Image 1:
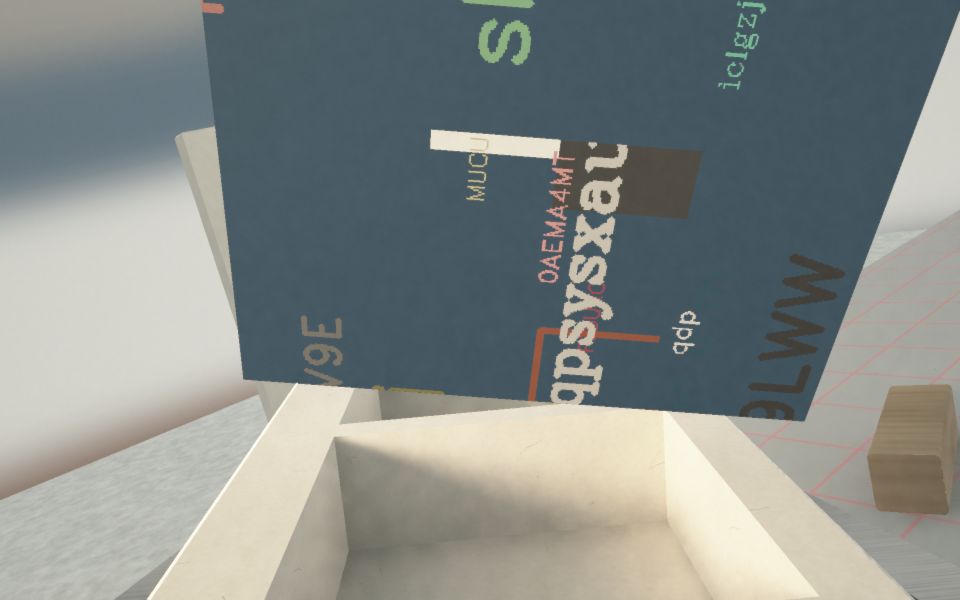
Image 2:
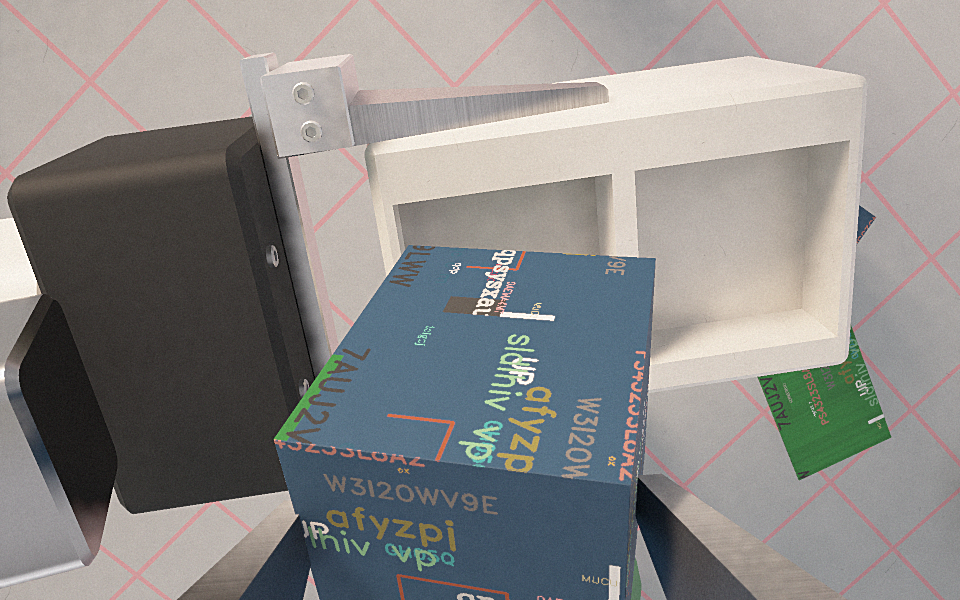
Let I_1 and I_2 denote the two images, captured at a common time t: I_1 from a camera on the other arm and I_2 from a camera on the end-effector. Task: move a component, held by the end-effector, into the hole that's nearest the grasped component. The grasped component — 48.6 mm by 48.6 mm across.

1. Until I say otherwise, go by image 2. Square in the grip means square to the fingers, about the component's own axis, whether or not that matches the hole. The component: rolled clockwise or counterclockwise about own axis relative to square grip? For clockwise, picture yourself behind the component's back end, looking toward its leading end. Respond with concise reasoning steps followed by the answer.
Across its leading end, its midline runs from [422, 343] to [649, 363]
Square in the fingers, that would run from [421, 340] to [649, 366]
So it's rolled about 2° counterclockwise
Answer: Counterclockwise
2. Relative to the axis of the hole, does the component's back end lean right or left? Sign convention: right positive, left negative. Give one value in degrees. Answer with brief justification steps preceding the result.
Leading end at [531, 353]
50 mm back along its center line: [471, 538]
If it were straight, that would be at [580, 499]
The difference has a component of 118.3 px left
At about 6.54 px/mm, that's 118.3 / 6.54 = 18.1 mm
Its back end leans asin(18.1 / 50) = 21° that way, so its leading end points right
Answer: -21
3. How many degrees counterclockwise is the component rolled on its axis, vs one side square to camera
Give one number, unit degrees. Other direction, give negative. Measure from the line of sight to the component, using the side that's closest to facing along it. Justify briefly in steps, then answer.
Across its leading end, its midline runs from [422, 343] to [649, 363]
Square to the camera, that would run from [423, 317] to [643, 389]
So it's rolled about 16° counterclockwise
Answer: 16
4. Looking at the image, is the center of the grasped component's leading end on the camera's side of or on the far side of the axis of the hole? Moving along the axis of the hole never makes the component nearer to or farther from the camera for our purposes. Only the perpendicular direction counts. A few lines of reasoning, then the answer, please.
Image 2: leading end at [531, 353], hole at [514, 291]
Image 1: leading end at [520, 268], hole at [511, 494]
Let g be the gap along the axis, d the offset away from image 2's camera, and s the offset to the right in image 2
s ≈ -0.7 mm
In image 2 it looks 13.4 mm out along the axis: 0.38 g + 0.92 d = 13.4
In image 1 it looks 24.9 mm out along the axis: 0.9 g + 0.1 d + 0.42 s = 24.9
Solving: g = 27.6 mm, d = 3.1 mm
Answer: Far side
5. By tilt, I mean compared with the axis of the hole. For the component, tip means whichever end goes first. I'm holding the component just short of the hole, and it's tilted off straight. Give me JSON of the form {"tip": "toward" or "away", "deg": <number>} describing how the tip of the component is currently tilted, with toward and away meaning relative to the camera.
{"tip": "toward", "deg": 4}
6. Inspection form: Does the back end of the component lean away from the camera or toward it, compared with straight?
The back end leans 4° away from the camera.
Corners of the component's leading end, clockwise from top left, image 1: [346, 173], [687, 200], [804, 422], [243, 380]
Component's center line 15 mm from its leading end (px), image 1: [534, 141]
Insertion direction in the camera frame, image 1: [0.08, 0.98, 0.19]
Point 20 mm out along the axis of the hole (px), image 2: [525, 324]
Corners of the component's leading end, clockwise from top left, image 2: [408, 244], [655, 257], [644, 452], [433, 428]
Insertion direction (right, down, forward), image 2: [-0.08, -0.37, 0.92]
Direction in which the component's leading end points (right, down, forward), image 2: [0.24, -0.52, 0.82]
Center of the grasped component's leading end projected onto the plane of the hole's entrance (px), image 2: [515, 303]
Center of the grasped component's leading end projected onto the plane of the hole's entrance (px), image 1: [537, 492]
